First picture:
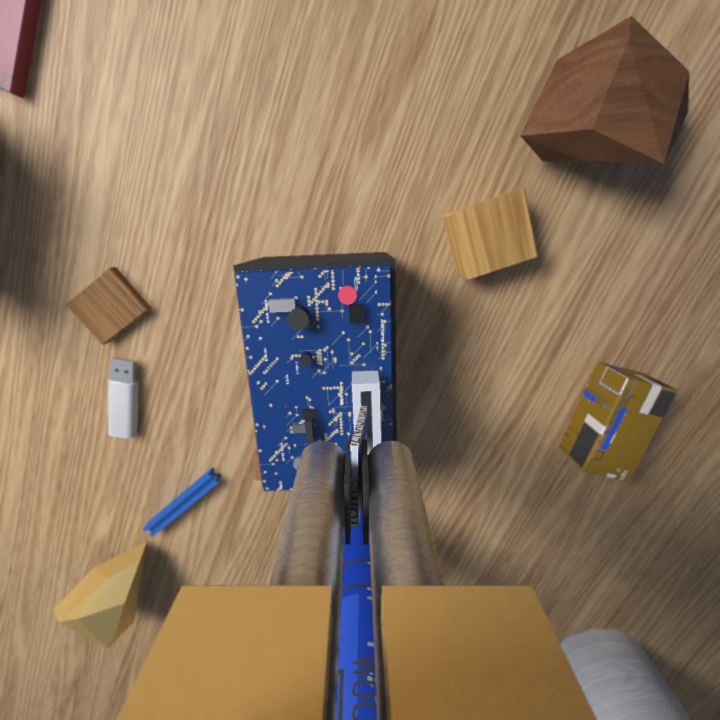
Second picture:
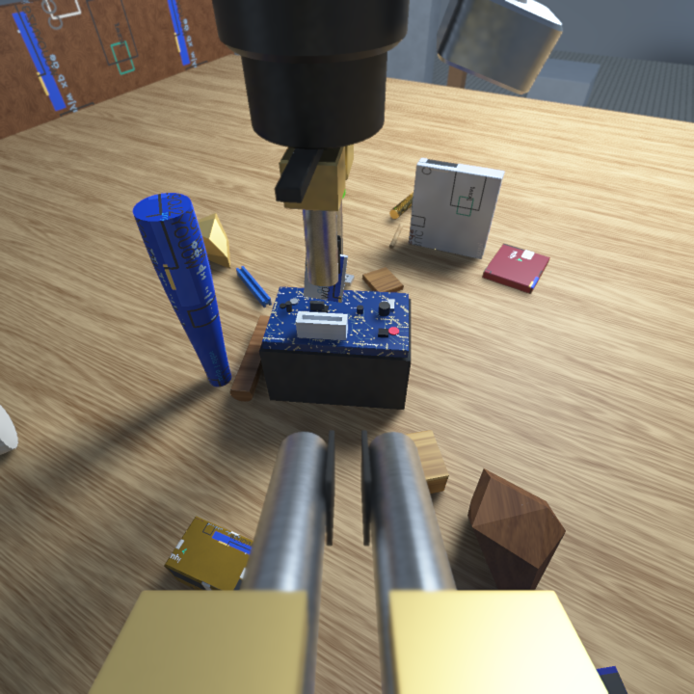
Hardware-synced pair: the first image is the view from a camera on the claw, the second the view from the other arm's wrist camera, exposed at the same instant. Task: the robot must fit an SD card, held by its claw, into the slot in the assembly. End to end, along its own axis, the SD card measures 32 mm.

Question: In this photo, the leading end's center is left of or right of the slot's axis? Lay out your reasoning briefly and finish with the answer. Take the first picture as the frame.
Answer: Leading end at (363,439), slot at (367,423)
Gap along the axis ≈ 14.8 mm
Pushed straight in, it lands at (363,420)
Its miss has a component of 3.9 px left
Scale that way ≈ 2.64 px/mm
Offset = 3.9 / 2.64 = 1.5 mm
=> left
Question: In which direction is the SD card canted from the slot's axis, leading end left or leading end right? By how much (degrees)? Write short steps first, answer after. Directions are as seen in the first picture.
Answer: Leading end at (363,439)
30 mm back along its center line: (355,483)
If it were straight, that would be at (365,493)
The difference has a component of 9.8 px left
At about 3.69 px/mm, that's 9.8 / 3.69 = 2.7 mm
Its tail end leans asin(2.7 / 30) = 5° that way, so its leading end points right
=> 5° right
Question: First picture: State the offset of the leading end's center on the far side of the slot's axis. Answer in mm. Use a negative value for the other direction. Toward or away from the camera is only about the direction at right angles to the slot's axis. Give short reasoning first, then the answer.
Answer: The first picture: leading end at (363,439), slot at (367,423)
The second picture: leading end at (323,298), slot at (321,318)
Let g be the gap along the axis, d the offset away from the first picture's camera, and s the offset to the right in the first picture
s ≈ -1.5 mm
In the first picture it looks 5.5 mm out along the axis: 0.45 g + 0.89 d + 0.01 s = 5.5
In the second picture it looks 11.8 mm out along the axis: 0.74 g + 0.12 d - 0.66 s = 11.8
Solving: g = 14.8 mm, d = -1.3 mm
=> -1.3
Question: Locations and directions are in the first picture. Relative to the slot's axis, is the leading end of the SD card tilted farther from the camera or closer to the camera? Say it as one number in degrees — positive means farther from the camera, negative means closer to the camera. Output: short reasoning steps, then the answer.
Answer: If it were straight, the SD card would be seen about 29° from end-on
It's seen about 23° from end-on
Its tail end leans 29 - 23 = 6° closer to the camera, so its leading end points farther from the camera
=> +6
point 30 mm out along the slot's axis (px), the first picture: (369,467)
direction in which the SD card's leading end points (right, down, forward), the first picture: [0.09, -0.21, 0.97]
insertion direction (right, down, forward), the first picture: [0.00, -0.31, 0.95]
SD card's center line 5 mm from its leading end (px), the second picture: (323,292)
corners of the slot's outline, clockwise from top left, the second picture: (302,314), (342,317), (341,321), (301,319)
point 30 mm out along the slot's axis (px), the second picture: (319,280)
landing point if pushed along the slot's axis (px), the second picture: (324,316)
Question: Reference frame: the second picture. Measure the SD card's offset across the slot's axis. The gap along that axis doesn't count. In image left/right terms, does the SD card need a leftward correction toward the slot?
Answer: Yes
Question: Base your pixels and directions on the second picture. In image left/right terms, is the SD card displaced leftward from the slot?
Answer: No
